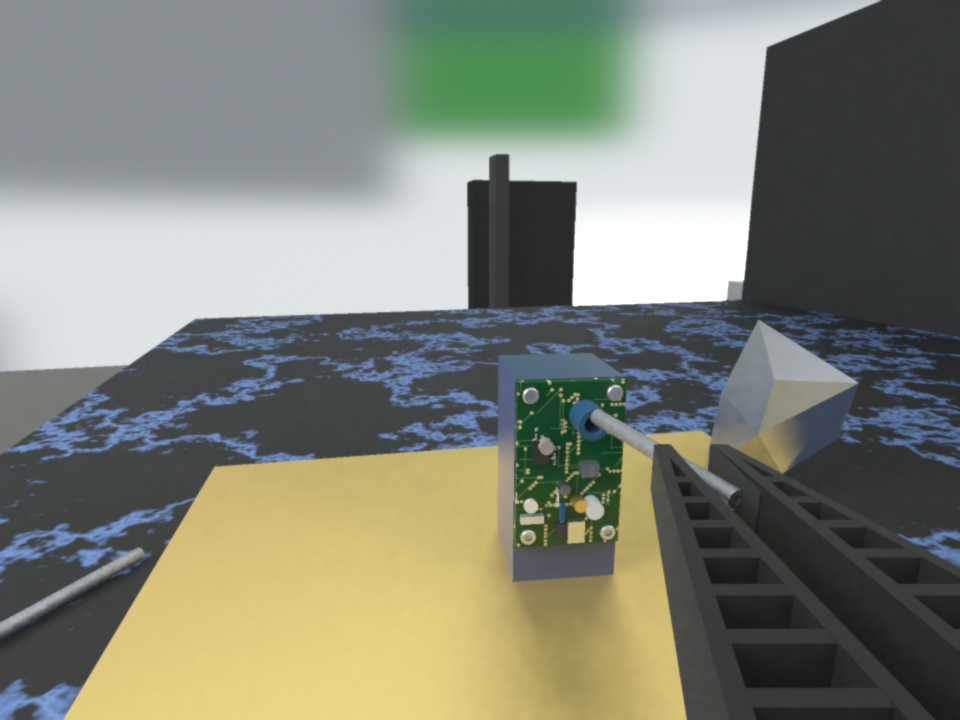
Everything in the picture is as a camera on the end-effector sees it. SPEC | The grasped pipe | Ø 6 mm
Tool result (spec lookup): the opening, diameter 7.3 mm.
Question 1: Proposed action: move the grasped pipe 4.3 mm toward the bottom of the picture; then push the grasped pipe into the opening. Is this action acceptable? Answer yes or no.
No. Tilt the grasped pipe's tail end 11 deg left, pivoting on its tip. Then make that move, and push it straight in.
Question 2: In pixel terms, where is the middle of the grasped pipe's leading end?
(597, 416)
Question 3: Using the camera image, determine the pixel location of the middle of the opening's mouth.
(594, 425)
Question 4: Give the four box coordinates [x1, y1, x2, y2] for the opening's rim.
[585, 416, 602, 433]
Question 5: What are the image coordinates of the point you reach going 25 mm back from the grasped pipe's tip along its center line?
(630, 436)
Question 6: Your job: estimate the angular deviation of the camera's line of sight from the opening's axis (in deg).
26
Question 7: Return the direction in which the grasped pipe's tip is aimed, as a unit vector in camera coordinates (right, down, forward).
[-0.30, -0.21, 0.93]
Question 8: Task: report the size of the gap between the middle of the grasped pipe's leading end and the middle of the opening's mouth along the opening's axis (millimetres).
2.1
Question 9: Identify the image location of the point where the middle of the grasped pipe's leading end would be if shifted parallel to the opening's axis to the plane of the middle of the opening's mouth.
(595, 415)
